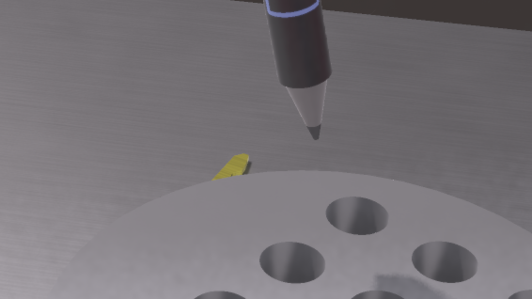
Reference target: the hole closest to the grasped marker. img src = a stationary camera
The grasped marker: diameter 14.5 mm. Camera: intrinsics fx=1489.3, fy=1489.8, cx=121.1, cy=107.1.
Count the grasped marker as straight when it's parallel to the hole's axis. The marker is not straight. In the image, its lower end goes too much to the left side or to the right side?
right
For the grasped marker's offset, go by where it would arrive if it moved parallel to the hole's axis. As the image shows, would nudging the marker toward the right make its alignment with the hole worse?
Yes
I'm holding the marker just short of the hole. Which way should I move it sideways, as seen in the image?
Left.
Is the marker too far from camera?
Yes
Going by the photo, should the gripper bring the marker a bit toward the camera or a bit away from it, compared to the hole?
A bit toward the camera, 8.7 mm.
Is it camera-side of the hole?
No.
